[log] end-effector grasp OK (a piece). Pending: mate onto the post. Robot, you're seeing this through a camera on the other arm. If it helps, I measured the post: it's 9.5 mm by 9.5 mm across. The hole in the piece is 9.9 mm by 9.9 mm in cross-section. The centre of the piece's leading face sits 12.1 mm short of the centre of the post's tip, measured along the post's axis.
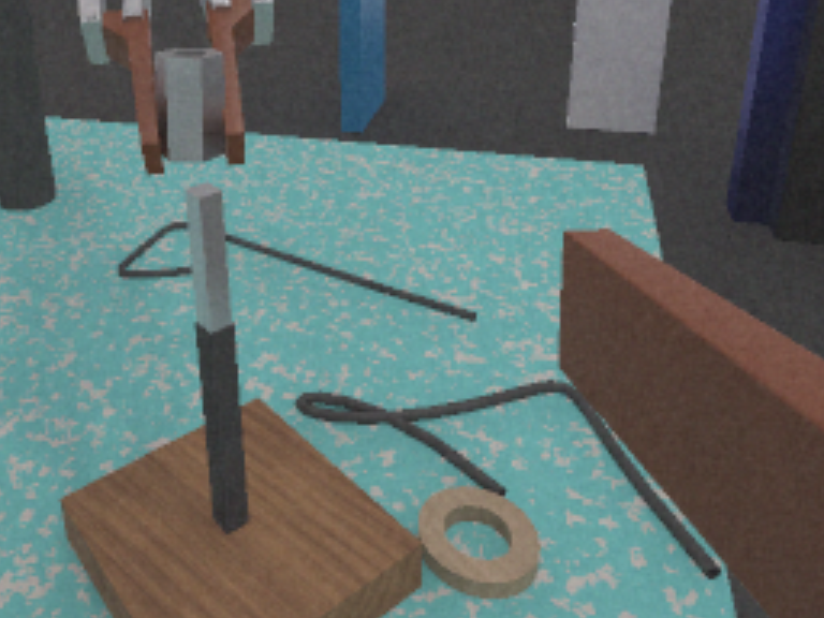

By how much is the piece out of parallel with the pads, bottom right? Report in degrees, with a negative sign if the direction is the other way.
-5
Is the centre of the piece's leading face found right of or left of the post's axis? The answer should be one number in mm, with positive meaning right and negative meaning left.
-3
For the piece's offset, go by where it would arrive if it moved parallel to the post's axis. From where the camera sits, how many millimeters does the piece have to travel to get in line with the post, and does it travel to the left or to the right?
3 mm, to the right
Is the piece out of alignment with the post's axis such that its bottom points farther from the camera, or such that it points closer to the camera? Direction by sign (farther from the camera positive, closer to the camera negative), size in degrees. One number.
-4
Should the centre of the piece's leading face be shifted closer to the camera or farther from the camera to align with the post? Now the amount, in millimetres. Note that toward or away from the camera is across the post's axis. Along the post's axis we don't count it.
Can't tell exactly from this view: probably between 13 mm closer and 1 mm closer. I'd look again from closer, or from another side.
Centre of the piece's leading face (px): [191, 153]
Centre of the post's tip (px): [203, 190]
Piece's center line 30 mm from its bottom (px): [189, 64]
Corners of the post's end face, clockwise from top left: [183, 189], [207, 181], [222, 190], [198, 198]
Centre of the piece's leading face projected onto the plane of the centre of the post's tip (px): [194, 186]
